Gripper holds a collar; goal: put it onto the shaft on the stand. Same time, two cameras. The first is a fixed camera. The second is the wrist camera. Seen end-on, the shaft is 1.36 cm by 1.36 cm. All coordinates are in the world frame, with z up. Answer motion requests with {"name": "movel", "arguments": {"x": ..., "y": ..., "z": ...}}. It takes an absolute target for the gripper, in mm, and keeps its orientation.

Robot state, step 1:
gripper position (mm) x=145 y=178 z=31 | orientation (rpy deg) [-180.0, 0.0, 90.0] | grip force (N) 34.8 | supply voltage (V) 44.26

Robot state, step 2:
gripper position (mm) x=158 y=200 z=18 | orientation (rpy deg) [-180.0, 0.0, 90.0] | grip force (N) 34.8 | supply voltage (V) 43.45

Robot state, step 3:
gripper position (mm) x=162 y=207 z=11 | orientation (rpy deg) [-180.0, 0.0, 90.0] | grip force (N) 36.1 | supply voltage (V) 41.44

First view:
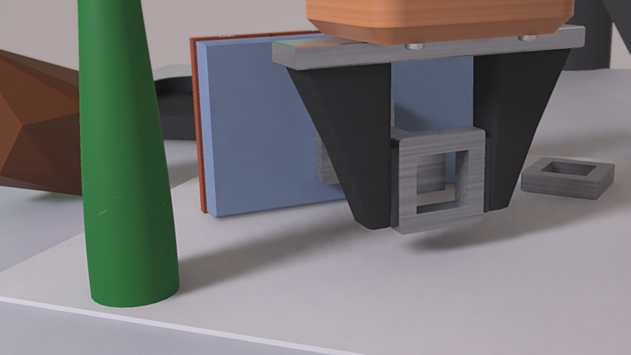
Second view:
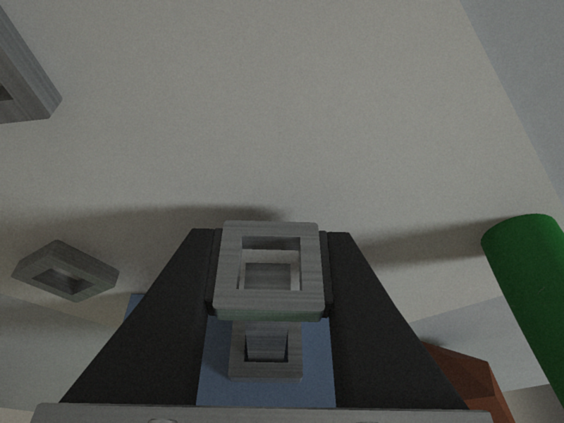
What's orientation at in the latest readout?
[-180.0, 0.0, 90.0]
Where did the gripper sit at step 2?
x=158 y=200 z=18
